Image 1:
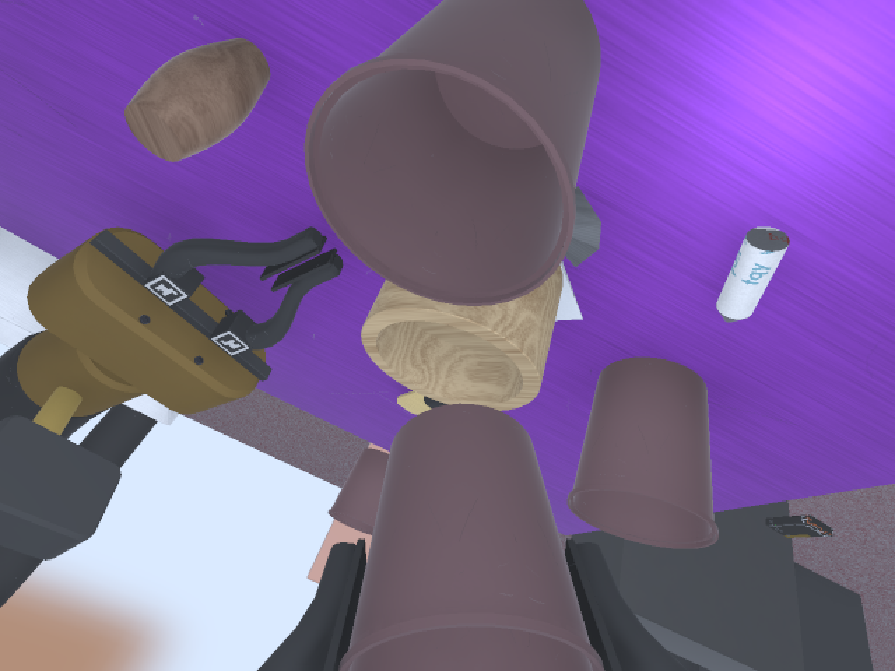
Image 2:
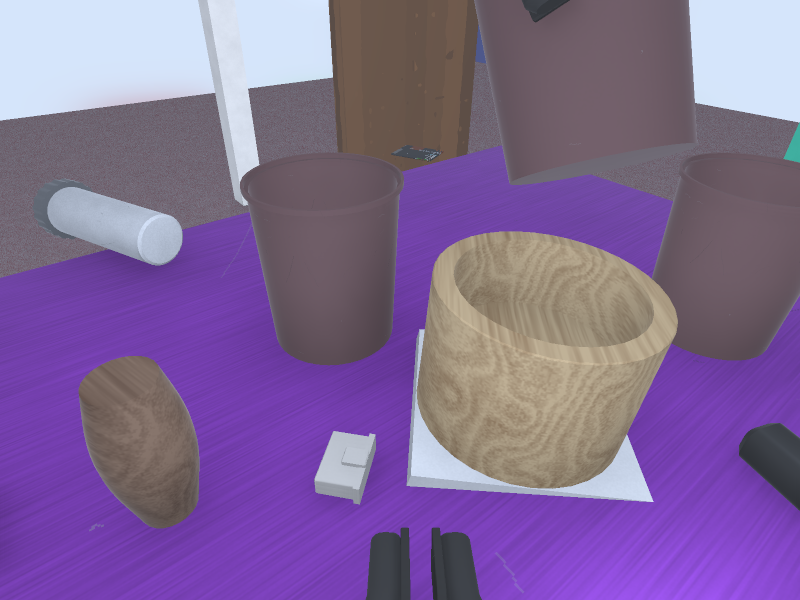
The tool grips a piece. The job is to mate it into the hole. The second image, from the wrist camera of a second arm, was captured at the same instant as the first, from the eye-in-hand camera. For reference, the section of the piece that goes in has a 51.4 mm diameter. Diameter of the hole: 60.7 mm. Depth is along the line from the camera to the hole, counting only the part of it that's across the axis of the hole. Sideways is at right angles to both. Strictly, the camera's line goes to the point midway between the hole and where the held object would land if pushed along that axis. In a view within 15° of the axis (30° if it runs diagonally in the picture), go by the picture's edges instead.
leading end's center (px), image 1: [461, 459]
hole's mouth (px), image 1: [447, 367]
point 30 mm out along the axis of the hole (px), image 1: [423, 436]
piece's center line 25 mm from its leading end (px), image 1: [464, 521]
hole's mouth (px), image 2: [550, 284]
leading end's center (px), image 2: [597, 166]
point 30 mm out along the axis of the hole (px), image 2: [577, 193]
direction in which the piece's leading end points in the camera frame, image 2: [0.17, 0.98, 0.10]
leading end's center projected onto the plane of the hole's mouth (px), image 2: [567, 265]
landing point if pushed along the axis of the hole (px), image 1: [485, 378]
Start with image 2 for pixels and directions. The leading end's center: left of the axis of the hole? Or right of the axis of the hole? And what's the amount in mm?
3 mm right
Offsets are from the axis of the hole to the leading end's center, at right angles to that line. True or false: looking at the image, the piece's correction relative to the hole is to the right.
False
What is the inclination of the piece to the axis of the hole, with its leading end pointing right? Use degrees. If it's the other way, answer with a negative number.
24
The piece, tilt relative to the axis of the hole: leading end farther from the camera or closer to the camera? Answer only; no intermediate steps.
closer
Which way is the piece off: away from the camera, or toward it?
away
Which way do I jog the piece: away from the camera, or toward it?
toward
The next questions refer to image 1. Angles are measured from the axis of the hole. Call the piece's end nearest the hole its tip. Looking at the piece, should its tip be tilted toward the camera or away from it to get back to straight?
toward
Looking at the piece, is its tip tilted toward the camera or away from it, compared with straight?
away
